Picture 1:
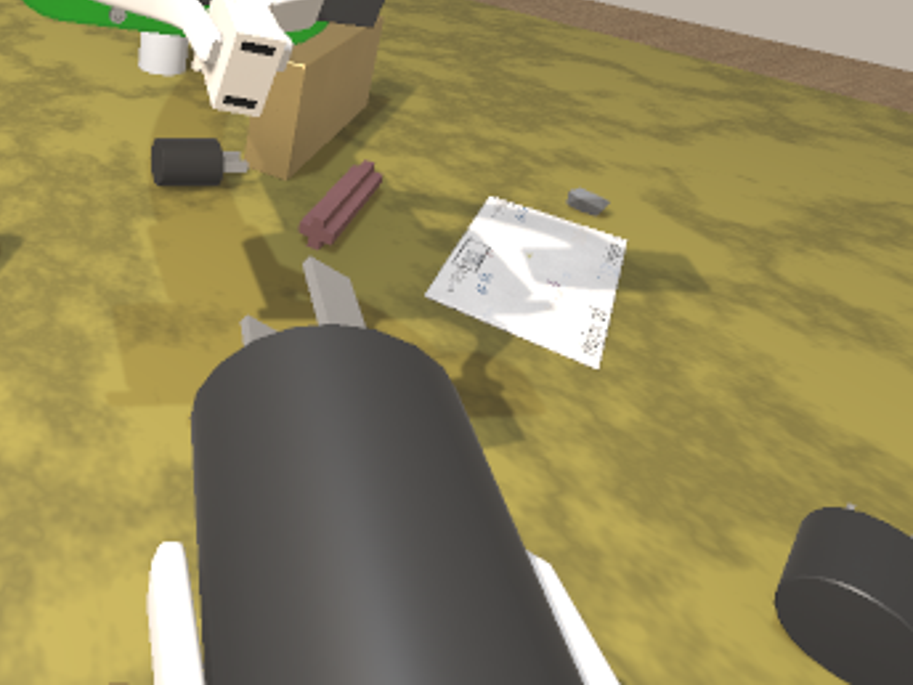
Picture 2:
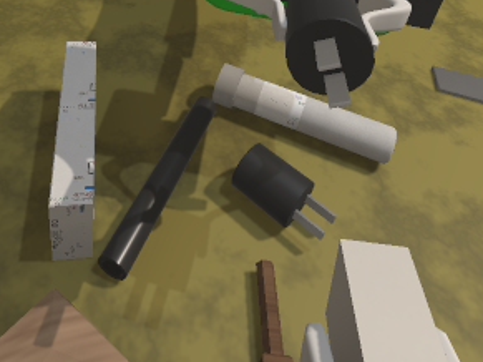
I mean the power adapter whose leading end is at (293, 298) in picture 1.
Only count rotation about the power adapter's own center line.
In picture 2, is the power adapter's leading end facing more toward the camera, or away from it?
Toward
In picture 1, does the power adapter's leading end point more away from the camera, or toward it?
Away
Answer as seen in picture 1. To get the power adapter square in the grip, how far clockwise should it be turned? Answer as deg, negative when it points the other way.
-29.8
